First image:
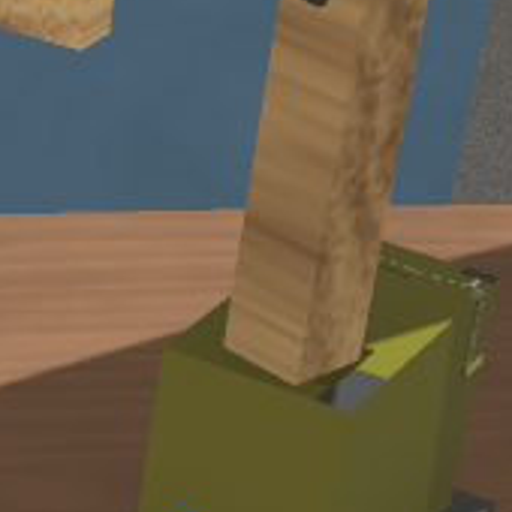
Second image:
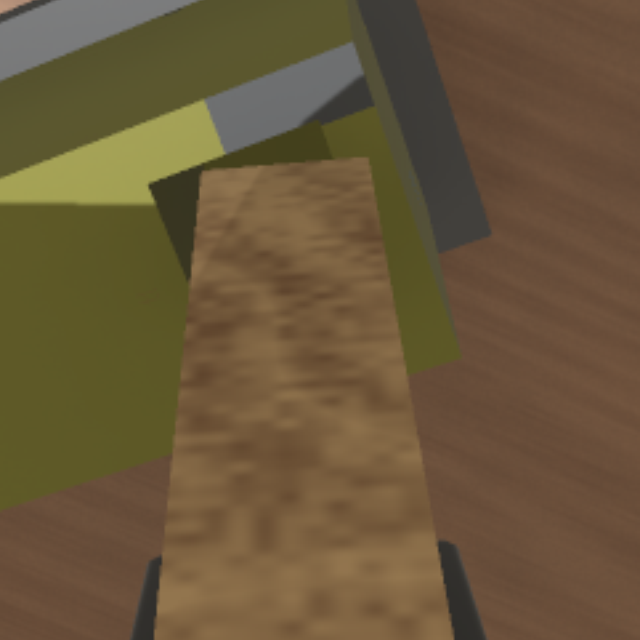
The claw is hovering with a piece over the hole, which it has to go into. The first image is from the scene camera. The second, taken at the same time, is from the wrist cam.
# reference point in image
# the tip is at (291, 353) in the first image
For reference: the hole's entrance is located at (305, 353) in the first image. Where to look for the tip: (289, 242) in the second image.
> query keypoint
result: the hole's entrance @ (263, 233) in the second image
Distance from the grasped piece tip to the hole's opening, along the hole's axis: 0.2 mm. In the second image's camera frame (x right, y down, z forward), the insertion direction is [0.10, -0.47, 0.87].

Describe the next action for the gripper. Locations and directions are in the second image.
Turn the piece 16° counterclockwise, as seen from its back end. Shift the piece 3.0 mm left and 1.1 mm to the near side. Then push it straight in.
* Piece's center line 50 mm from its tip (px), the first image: (332, 119)
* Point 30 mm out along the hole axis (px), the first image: (330, 215)
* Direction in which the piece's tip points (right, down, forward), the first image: [-0.07, 0.84, 0.54]
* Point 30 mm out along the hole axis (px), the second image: (261, 333)
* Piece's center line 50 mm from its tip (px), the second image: (296, 427)
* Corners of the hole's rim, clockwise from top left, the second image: (147, 184), (318, 119), (377, 282), (211, 340)
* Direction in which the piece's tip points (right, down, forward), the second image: [0.10, -0.47, 0.88]
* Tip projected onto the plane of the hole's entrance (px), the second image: (289, 242)
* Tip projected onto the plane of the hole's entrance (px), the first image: (291, 354)

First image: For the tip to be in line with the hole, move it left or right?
Right

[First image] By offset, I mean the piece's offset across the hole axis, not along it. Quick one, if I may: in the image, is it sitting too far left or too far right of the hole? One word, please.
left
